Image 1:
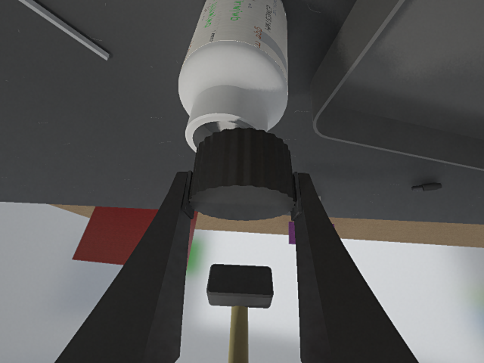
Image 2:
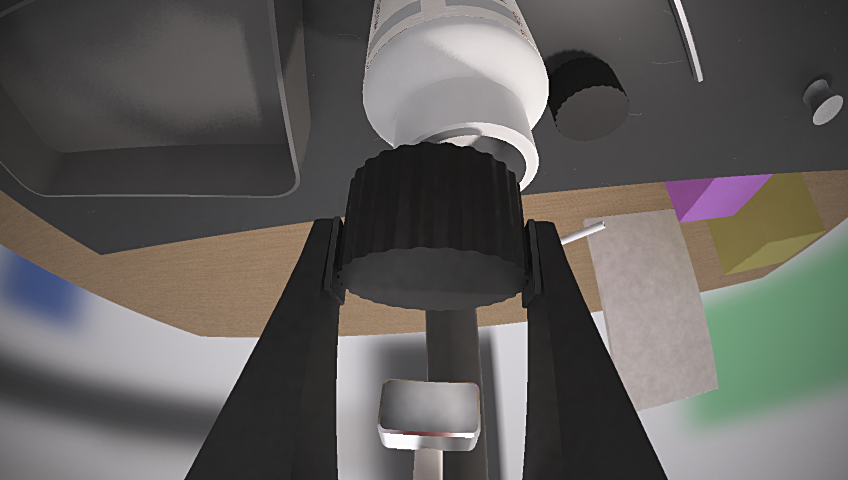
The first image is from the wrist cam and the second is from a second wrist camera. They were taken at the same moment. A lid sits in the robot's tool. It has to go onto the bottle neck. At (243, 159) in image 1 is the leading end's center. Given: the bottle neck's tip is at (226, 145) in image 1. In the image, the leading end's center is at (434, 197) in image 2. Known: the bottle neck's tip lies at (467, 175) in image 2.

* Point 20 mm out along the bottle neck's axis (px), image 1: (220, 178)
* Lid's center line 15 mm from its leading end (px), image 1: (242, 185)
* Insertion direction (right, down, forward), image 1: [0.09, -0.89, 0.44]
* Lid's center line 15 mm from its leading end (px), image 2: (433, 246)
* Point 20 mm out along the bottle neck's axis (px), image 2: (474, 236)
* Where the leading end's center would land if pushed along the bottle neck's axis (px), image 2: (433, 175)
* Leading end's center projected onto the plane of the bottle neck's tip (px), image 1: (244, 147)

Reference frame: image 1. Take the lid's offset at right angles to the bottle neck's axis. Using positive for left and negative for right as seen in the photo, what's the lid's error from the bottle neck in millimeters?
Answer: -9.8 mm

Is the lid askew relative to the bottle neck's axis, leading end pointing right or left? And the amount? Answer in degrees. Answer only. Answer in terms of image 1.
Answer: 4 deg left

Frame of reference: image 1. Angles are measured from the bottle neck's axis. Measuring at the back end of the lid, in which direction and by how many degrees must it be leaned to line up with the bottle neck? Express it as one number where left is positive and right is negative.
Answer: +4°

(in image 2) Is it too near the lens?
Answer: Yes

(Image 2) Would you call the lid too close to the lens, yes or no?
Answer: Yes

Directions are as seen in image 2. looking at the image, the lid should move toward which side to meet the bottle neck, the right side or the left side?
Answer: the right side

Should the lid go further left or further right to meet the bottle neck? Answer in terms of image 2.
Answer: right
